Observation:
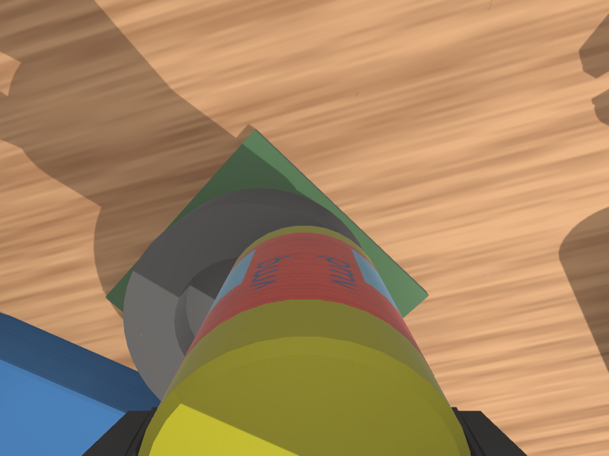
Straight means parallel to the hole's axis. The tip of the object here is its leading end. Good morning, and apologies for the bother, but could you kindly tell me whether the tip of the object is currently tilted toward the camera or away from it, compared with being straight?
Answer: Away
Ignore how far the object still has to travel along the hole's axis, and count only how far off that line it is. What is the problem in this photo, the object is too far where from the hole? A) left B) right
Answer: B
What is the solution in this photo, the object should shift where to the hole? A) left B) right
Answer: A
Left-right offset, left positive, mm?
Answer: -18.0 mm
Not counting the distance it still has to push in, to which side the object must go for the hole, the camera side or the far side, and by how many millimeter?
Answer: To the far side, 21.0 mm.
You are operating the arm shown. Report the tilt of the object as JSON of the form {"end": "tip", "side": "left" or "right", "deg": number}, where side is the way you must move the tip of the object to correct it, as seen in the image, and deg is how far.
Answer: {"end": "tip", "side": "right", "deg": 2}
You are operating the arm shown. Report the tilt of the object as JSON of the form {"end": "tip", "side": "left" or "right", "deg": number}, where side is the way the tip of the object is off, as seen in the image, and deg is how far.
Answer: {"end": "tip", "side": "left", "deg": 2}
